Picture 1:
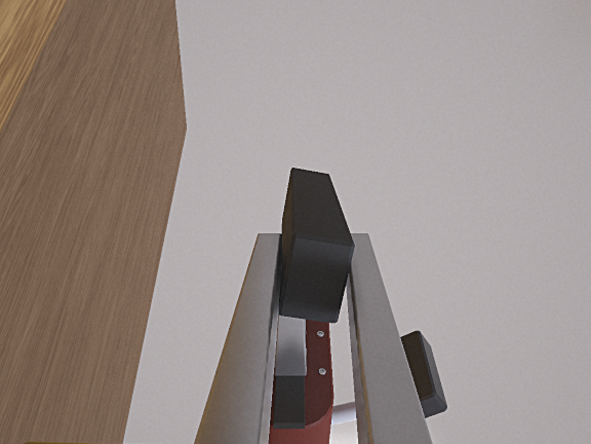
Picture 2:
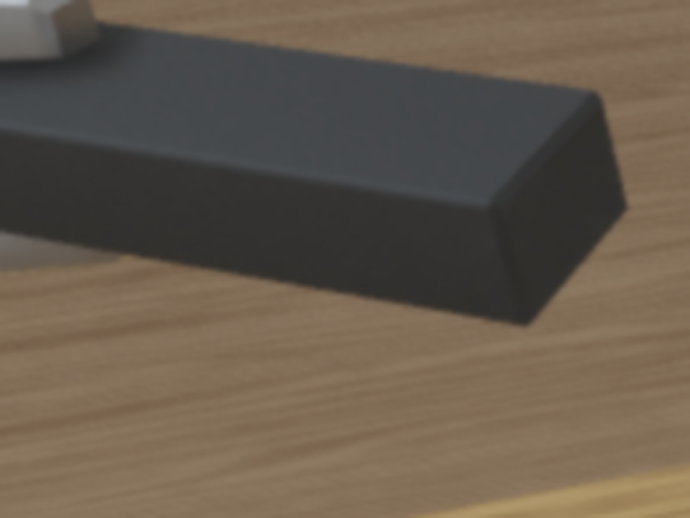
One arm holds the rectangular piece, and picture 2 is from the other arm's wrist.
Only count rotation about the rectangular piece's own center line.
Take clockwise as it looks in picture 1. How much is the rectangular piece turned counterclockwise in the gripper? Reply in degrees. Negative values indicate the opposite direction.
-10.7

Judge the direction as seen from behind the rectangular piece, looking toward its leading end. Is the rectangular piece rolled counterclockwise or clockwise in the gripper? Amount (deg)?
Clockwise, 10.7°

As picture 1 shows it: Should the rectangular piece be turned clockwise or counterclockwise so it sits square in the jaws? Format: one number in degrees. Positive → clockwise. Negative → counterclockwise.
-10.7
